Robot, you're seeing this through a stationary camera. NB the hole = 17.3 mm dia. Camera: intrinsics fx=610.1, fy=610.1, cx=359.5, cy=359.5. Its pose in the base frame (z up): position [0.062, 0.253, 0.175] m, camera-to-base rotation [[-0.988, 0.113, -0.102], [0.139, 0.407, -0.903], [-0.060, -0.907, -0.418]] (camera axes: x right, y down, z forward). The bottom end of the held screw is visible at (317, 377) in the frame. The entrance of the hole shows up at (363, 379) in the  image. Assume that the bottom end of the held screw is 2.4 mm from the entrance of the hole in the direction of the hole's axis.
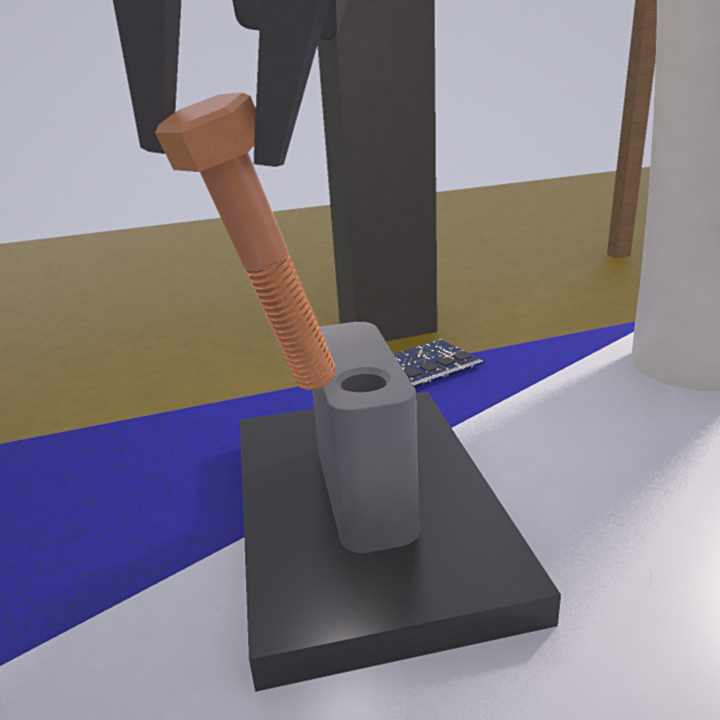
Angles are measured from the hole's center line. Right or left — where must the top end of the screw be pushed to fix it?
It must be pushed to the right.

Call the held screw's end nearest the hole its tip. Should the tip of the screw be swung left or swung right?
It should be swung left.

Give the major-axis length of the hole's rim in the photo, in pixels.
46 px

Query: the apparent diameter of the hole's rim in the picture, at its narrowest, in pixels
20 px

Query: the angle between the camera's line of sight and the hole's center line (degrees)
63.5 degrees

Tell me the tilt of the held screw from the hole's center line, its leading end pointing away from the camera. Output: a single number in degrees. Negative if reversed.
+11.1

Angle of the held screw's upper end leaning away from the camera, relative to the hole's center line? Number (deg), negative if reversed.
-11.1

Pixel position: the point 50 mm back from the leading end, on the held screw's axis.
(267, 262)

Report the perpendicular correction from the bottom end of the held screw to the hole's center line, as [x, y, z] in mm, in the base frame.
[-17.1, 1.5, 0.0]

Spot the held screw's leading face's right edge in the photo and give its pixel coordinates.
(335, 371)

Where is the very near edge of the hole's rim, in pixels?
(364, 389)

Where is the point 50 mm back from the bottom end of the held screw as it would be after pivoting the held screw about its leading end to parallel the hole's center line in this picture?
(304, 245)

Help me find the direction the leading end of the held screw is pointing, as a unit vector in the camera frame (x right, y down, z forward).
[0.29, 0.77, 0.58]

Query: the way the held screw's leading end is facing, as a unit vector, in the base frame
[-0.25, -0.17, -0.95]
